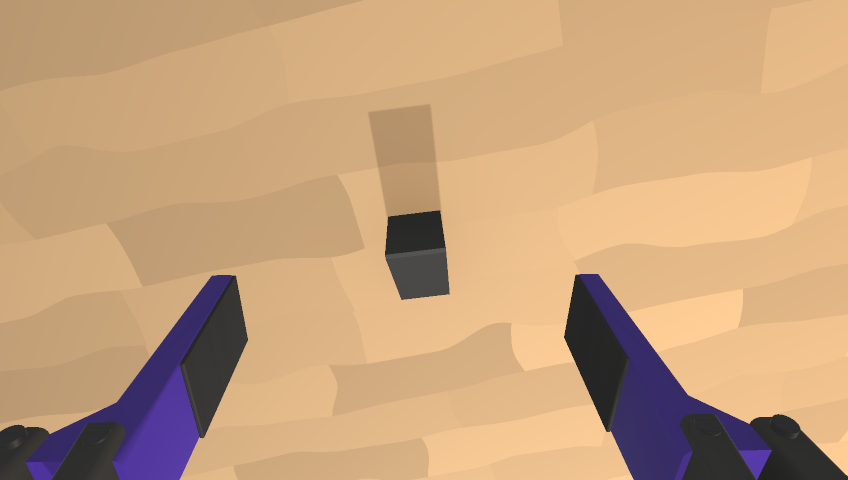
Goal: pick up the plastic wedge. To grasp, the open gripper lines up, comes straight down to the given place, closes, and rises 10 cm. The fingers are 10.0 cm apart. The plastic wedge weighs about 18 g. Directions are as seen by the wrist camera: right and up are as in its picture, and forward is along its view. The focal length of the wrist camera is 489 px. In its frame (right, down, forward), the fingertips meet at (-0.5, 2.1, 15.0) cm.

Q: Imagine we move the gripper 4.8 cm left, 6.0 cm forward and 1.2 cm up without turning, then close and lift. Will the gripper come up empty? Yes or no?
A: Yes
